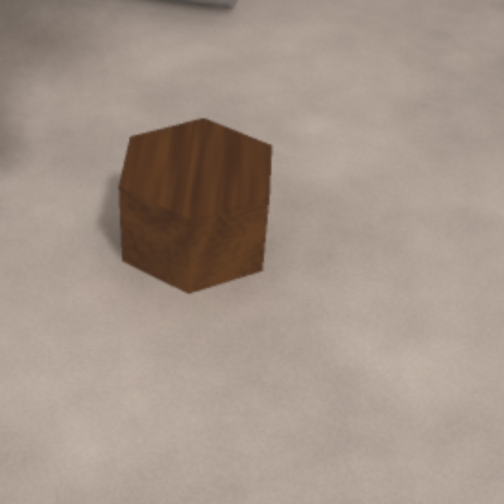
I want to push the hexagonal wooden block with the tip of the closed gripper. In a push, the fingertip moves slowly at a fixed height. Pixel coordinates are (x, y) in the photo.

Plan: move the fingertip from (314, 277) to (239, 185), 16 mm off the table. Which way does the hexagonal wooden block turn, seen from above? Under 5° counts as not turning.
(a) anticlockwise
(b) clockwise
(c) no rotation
a
